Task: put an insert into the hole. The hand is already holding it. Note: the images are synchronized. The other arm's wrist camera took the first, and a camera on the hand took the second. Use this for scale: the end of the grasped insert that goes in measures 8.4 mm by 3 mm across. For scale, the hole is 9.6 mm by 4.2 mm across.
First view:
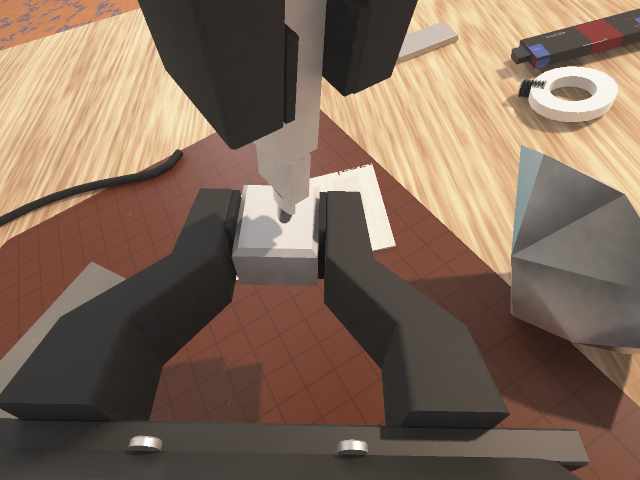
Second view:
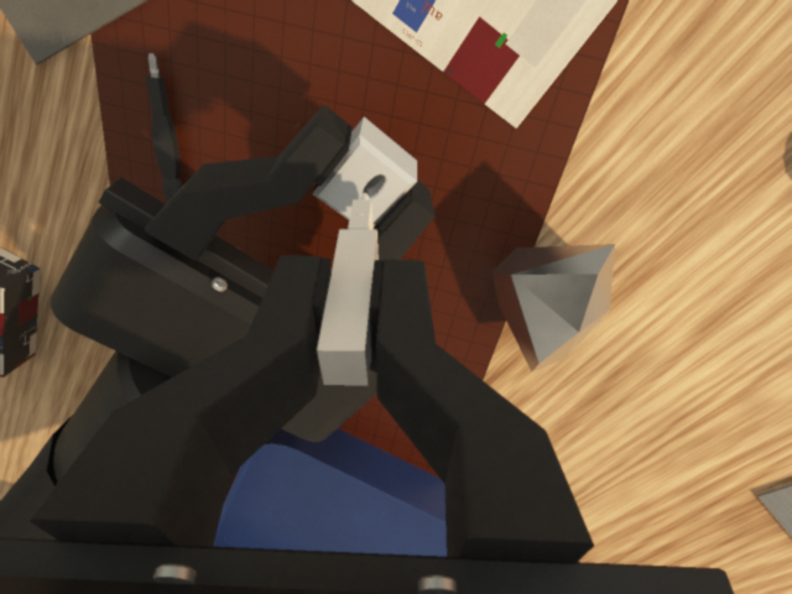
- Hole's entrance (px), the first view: (285,208)
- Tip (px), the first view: (284,204)
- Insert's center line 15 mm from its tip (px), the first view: (282,161)
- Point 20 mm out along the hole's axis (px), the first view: (279,150)
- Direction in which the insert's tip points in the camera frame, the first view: [-0.06, 0.54, 0.84]
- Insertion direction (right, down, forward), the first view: [-0.02, 0.58, 0.82]
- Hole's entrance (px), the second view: (373,187)
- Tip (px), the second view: (365,204)
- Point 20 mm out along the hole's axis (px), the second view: (368,222)
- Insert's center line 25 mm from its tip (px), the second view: (358,258)
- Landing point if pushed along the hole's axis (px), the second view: (367,195)
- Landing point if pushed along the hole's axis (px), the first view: (285,218)
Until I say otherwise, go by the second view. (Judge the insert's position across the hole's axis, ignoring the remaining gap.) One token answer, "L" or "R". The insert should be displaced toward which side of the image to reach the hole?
R
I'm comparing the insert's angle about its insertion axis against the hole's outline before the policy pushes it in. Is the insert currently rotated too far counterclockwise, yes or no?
Yes.
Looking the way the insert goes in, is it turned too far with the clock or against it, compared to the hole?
Against it
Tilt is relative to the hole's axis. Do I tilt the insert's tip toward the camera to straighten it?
No.
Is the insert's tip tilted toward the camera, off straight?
Yes.
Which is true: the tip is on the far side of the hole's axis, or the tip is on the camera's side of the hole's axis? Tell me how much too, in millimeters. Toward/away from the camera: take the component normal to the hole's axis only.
3.0 mm to the far side
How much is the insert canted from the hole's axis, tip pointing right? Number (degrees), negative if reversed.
-1
